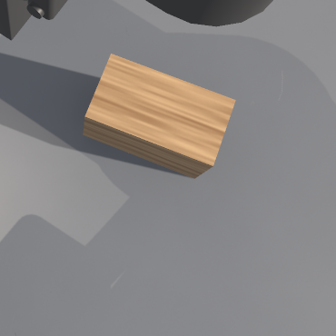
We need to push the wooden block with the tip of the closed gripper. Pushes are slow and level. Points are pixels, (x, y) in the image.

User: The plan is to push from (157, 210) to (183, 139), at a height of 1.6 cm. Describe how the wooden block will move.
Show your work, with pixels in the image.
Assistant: In the image, it goes mostly up.
The center of mass is at (154, 118).
The push's line passes right of the center of mass.
Pushing up, right of the center of mass, turns it counterclockwise.
Answer: It slides, and turns counterclockwise by about 30° (seen from above).
